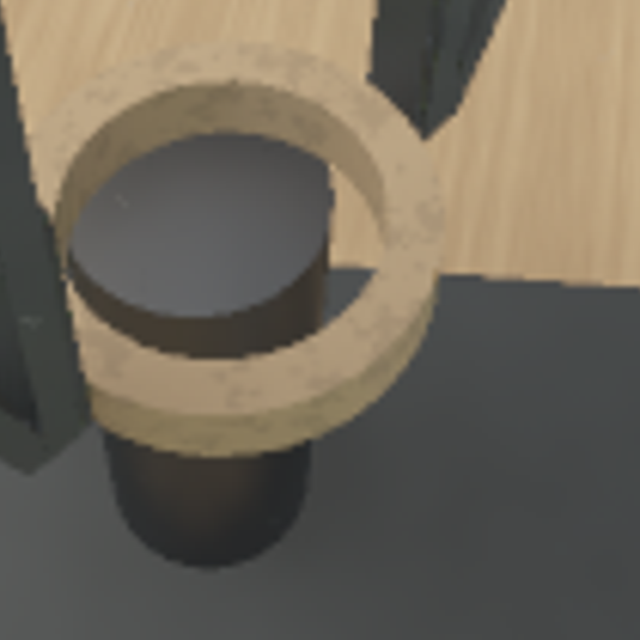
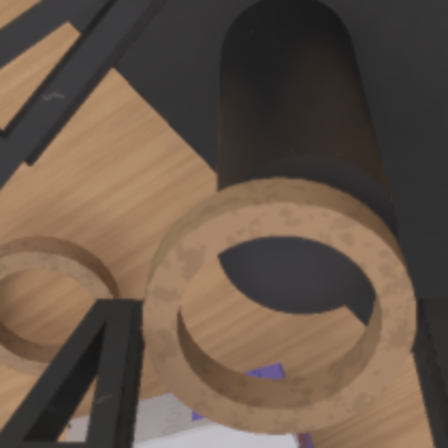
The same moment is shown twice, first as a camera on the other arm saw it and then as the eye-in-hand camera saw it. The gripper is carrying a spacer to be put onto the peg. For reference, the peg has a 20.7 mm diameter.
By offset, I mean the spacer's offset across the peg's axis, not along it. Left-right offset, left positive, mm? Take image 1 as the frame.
-1.9 mm
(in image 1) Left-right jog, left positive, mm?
1.9 mm
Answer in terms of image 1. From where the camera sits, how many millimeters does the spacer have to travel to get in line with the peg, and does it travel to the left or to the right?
1.9 mm, to the left
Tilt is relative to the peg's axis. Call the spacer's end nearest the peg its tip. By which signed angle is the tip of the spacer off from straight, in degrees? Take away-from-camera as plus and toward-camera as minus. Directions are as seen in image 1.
-2°
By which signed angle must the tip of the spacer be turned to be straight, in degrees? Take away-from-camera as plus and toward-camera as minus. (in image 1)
+2°
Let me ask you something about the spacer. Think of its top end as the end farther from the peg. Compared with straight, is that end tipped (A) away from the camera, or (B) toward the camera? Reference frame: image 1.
A
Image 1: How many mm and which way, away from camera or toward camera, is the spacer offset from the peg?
7.0 mm toward the camera.
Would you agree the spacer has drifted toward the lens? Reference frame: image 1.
Yes
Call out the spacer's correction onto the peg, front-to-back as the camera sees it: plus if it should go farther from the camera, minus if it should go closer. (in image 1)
+7.0 mm
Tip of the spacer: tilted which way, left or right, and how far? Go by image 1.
2° to the right
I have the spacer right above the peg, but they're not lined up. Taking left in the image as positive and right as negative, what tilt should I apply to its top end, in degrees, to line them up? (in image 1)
-2°
